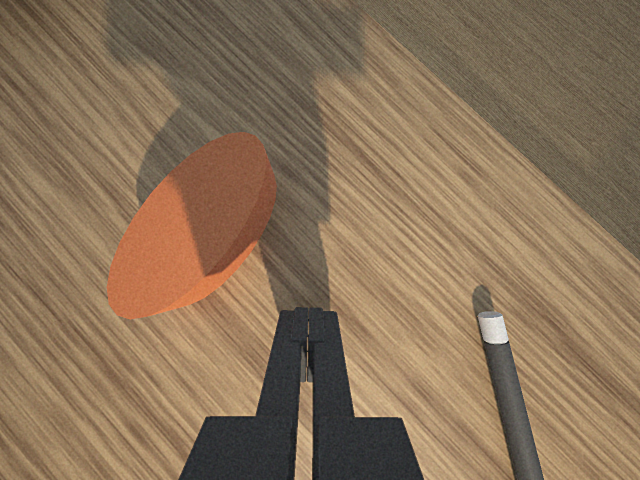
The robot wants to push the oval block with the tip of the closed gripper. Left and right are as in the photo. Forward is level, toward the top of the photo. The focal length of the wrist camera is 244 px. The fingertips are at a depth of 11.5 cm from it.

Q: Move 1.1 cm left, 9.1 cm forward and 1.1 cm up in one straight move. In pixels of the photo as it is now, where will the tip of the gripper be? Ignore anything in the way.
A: [285, 132]

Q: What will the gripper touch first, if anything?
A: The oval block
